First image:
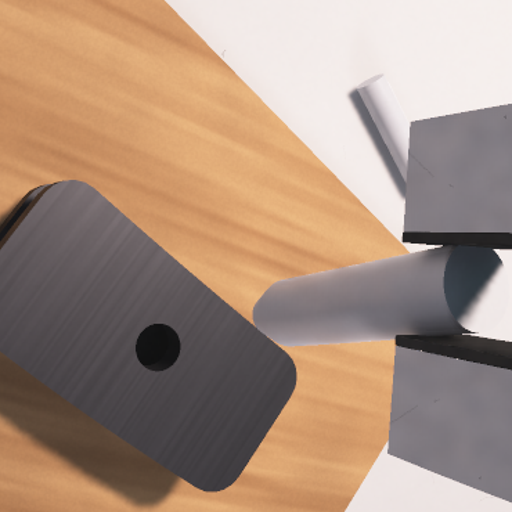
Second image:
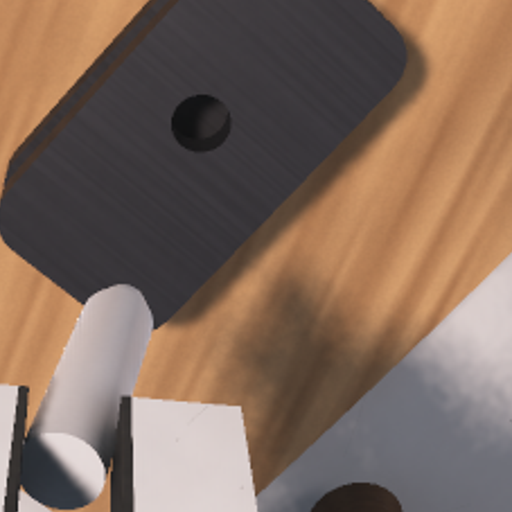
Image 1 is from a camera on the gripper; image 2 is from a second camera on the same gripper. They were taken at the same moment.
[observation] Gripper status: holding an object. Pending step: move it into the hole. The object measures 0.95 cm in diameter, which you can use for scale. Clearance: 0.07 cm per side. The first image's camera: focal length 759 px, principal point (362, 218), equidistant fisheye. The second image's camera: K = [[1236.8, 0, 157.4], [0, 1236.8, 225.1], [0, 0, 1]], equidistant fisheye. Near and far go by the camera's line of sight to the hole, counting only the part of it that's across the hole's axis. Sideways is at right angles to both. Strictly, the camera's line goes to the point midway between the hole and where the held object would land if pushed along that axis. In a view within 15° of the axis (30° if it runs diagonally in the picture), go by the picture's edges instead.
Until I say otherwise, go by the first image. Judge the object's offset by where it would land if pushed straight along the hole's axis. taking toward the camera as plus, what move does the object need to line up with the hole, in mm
-10.6 mm
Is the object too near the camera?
Yes
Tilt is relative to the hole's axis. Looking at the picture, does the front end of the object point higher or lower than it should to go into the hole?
lower
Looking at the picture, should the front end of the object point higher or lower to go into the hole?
higher
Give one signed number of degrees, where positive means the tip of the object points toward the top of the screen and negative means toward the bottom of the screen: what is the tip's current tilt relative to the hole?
-9
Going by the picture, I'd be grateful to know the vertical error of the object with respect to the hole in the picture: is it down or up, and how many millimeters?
Up, 11.4 mm
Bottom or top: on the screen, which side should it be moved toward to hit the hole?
bottom
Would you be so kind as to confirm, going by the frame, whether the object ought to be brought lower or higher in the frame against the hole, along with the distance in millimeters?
Lower, 11.4 mm
